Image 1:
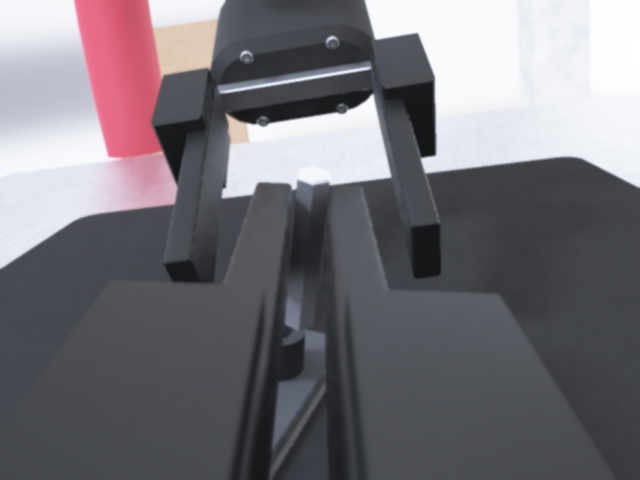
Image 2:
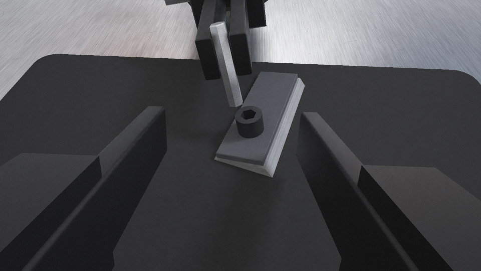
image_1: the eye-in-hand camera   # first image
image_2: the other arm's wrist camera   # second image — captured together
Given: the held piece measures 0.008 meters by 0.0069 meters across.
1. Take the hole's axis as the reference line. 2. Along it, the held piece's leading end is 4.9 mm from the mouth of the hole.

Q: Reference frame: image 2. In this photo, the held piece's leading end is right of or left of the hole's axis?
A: Left
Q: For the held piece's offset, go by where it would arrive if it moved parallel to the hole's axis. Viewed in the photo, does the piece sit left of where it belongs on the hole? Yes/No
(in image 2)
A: Yes
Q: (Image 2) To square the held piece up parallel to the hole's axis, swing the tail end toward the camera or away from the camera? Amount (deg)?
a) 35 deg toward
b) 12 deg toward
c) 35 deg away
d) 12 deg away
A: b
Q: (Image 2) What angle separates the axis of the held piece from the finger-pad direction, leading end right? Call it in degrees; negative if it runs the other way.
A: 3
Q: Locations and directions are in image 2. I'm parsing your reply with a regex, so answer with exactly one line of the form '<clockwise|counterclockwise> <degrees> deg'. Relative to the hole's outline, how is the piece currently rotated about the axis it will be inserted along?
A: counterclockwise 21 deg
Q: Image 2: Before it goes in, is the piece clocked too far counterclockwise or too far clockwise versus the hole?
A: counterclockwise
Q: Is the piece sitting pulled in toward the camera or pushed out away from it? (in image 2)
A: Pushed out away from the camera, 4.0 mm.
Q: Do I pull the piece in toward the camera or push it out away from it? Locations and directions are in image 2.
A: Pull it in toward the camera, 4.0 mm.
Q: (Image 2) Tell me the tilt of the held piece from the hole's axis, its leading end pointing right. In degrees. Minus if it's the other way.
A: 2
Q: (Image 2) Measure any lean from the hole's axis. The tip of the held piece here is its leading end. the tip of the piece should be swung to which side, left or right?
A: left
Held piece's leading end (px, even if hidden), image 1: (299, 321)
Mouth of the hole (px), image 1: (277, 330)
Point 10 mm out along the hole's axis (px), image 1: (277, 296)
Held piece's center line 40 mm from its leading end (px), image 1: (313, 179)
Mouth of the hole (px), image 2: (248, 114)
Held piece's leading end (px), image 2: (236, 104)
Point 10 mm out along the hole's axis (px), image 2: (245, 99)
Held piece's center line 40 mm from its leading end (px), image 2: (217, 26)
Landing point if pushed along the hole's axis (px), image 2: (237, 111)
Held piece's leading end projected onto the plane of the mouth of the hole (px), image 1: (298, 338)
